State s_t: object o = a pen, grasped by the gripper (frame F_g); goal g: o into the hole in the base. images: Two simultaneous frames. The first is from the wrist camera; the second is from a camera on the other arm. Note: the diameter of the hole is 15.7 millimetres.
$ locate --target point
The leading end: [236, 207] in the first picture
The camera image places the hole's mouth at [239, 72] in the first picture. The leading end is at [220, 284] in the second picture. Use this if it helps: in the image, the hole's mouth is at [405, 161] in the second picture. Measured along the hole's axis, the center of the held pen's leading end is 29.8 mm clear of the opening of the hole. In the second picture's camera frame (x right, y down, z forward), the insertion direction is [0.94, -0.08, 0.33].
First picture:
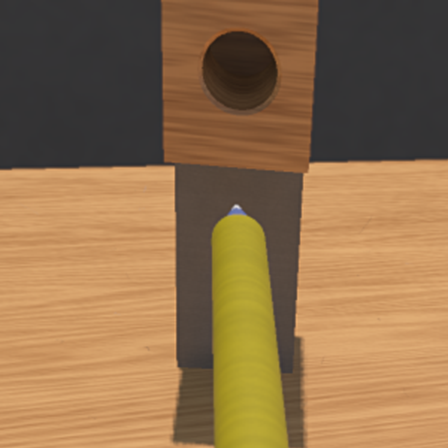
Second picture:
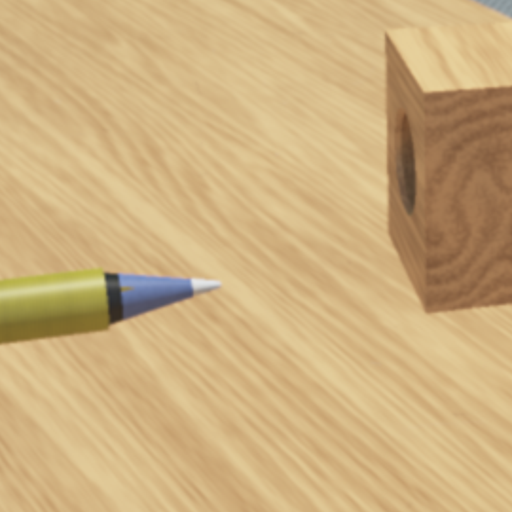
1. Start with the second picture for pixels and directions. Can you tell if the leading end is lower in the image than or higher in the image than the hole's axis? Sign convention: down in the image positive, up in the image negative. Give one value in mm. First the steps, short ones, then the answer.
Leading end at [220, 284], hole at [405, 161]
Gap along the axis ≈ 29.8 mm
Pushed straight in, it lands at [406, 265]
Its miss has a component of 103.5 px down in the image
Scale that way ≈ 6.16 px/mm
Offset = 103.5 / 6.16 = 16.8 mm
So: 16.8

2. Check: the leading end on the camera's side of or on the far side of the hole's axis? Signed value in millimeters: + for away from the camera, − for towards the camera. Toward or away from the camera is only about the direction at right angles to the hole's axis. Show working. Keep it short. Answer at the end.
The second picture: leading end at [220, 284], hole at [405, 161]
The first picture: leading end at [236, 207], hole at [239, 72]
Let g be the gap along the axis, d the offset away from the second picture's camera, and s the offset downward in the second picture
s ≈ 16.8 mm
In the second picture it looks 30.5 mm out along the axis: 0.98 g + 0.18 d - 0.01 s = 30.5
In the first picture it looks 1.7 mm across the axis (right is positive): -0.88 d + 0.47 s = 1.7
Solving: g = 30.0 mm, d = 7.0 mm
So: 7.0

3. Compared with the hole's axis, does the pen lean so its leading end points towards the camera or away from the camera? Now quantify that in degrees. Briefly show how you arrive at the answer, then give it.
If it were straight, the pen would be seen about 86° from end-on
It's seen about 84° from end-on
Its rear end leans 86 - 84 = 2° towards the camera, so its leading end points away from the camera
So: away, 2 degrees

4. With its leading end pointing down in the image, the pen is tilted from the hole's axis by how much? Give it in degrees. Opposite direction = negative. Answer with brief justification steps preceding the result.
Leading end at [220, 284]
20 mm back along its center line: [88, 301]
If it were straight, that would be at [87, 298]
The difference has a component of 2.7 px down in the image
At about 6.47 px/mm, that's 2.7 / 6.47 = 0.4 mm
Its rear end leans asin(0.4 / 20) = 1° that way, so its leading end points up in the image
So: -1
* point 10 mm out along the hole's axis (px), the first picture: [238, 84]
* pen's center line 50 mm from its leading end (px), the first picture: [243, 313]
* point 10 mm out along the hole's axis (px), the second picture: [342, 166]
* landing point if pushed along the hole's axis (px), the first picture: [239, 160]

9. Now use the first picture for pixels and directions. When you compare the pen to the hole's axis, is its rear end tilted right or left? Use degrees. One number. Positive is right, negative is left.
3

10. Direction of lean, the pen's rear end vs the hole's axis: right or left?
right
